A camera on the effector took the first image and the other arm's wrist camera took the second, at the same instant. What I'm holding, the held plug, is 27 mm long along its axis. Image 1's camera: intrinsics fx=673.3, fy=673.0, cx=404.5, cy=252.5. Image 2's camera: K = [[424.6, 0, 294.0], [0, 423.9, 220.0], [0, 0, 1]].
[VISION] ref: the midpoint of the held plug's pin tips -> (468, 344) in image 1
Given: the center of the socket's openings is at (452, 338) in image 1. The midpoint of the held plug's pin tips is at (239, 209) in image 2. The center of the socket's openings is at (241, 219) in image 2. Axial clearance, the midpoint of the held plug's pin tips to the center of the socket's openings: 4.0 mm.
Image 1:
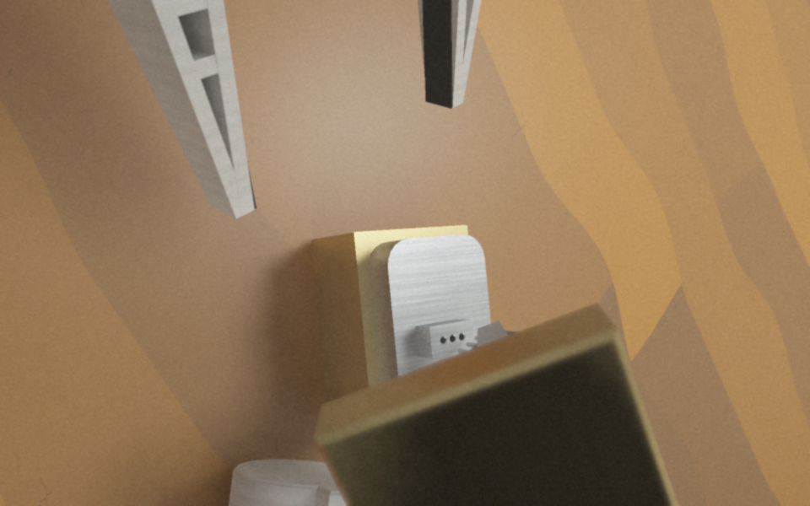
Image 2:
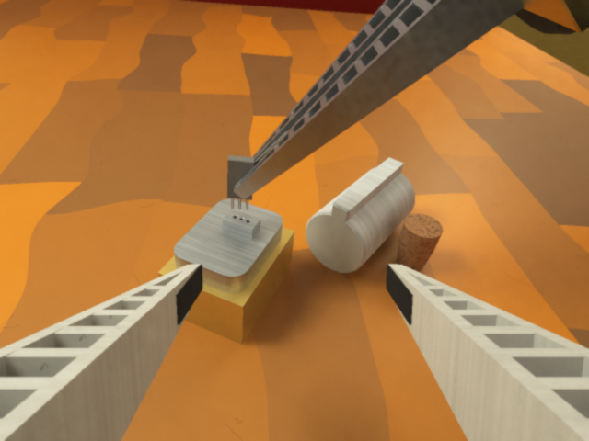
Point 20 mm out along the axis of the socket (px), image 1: (500, 341)
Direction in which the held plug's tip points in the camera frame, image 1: [-0.58, 0.02, 0.81]
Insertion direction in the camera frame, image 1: [-0.58, 0.06, 0.81]
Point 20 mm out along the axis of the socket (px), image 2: (242, 184)
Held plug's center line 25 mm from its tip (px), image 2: (241, 162)
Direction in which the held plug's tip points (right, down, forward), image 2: [-0.11, 0.80, 0.59]
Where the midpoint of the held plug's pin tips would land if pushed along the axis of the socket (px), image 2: (239, 215)
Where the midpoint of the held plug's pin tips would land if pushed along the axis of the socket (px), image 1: (459, 343)

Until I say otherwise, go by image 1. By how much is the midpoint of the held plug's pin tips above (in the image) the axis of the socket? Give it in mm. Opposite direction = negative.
-1.4

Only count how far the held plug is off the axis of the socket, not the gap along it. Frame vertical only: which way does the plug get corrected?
Toward the top

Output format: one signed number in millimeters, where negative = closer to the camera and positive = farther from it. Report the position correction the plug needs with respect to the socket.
-2.5

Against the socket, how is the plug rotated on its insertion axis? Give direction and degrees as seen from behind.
Anticlockwise 22°

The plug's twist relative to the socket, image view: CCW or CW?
CCW
